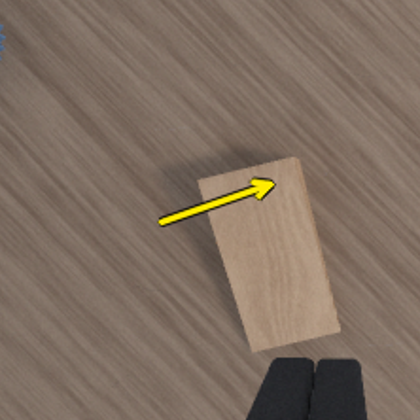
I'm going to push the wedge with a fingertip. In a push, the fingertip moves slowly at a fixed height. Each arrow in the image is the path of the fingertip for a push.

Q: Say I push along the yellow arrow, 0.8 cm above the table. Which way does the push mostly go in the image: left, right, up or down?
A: right

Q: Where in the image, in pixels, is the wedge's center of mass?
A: (267, 234)

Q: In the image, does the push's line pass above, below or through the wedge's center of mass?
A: Above it

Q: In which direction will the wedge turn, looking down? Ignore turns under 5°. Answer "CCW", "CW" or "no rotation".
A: CW
